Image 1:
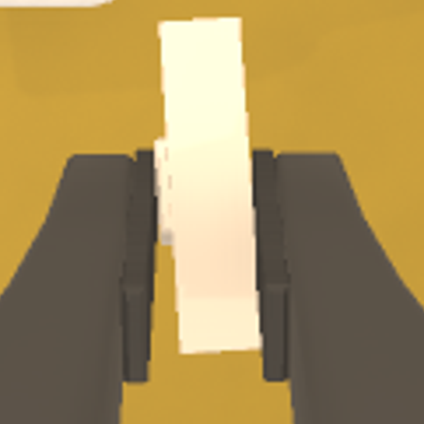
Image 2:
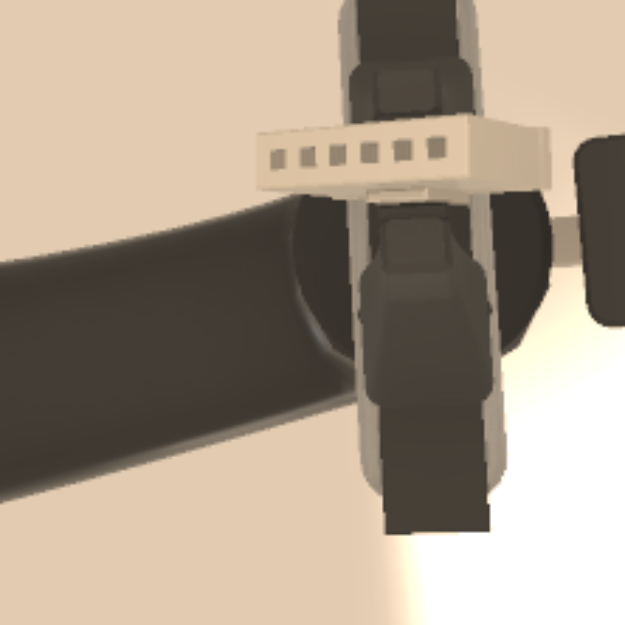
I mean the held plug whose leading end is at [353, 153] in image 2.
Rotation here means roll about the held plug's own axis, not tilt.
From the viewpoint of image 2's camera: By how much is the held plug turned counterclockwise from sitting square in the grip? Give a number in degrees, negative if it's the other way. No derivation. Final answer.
-3
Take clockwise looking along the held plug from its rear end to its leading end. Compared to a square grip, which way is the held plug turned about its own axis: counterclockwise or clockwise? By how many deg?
Counterclockwise, 3°
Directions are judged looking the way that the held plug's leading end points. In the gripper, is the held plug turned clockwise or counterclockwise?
Counterclockwise
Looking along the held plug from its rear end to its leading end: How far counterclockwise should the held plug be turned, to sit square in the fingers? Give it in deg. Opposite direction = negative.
-3
